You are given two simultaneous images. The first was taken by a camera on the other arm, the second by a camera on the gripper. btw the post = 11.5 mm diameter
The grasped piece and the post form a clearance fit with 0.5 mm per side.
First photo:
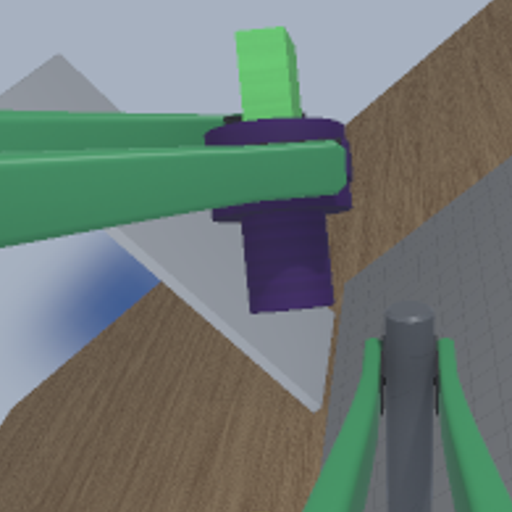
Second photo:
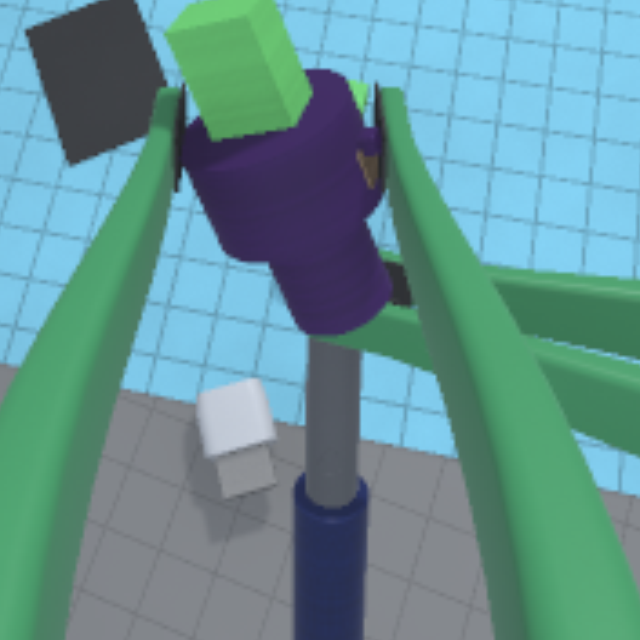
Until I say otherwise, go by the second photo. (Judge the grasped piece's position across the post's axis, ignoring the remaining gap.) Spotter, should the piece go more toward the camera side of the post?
No
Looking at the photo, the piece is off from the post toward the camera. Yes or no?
Yes
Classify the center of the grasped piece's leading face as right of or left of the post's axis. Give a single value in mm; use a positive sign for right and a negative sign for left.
+1.4
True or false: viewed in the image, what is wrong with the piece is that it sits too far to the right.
True
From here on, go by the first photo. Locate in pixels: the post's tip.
[409, 308]
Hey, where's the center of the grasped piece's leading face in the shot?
[292, 309]
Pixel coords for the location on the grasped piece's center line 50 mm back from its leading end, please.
[270, 78]
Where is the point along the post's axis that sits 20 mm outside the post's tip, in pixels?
[409, 223]
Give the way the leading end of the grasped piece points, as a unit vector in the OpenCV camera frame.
[0.10, 1.00, 0.00]
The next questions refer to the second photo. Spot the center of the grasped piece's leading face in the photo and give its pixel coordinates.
[342, 301]
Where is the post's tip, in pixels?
[337, 231]
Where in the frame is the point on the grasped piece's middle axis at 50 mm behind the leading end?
[236, 55]
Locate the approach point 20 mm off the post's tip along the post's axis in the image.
[339, 142]
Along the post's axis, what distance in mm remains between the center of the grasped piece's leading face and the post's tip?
3.3 mm
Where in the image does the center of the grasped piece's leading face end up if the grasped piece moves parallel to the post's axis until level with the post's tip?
[342, 317]
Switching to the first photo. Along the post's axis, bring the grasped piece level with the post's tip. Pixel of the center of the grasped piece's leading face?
[293, 323]
